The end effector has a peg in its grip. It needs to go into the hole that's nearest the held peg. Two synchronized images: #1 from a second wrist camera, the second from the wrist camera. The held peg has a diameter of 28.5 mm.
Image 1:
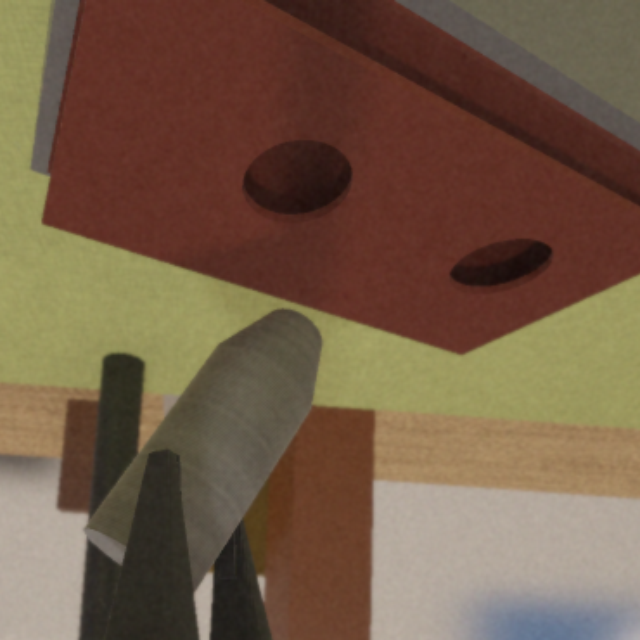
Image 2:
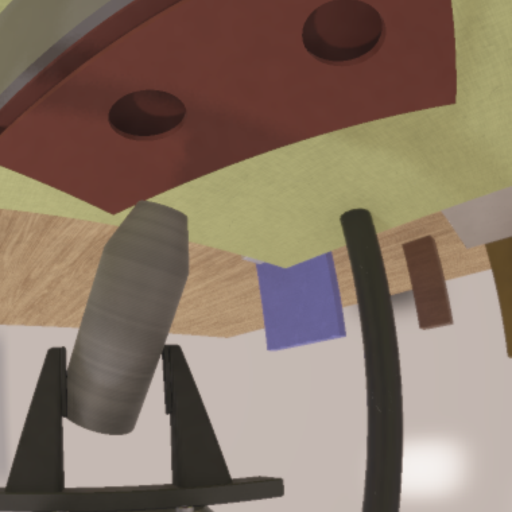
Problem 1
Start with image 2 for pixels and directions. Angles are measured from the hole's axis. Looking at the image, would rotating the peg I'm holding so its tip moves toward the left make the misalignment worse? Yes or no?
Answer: No
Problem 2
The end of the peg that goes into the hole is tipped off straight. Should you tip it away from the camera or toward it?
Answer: away
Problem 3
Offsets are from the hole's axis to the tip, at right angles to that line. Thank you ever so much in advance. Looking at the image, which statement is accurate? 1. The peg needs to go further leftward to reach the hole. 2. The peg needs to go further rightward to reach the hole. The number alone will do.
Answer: 1
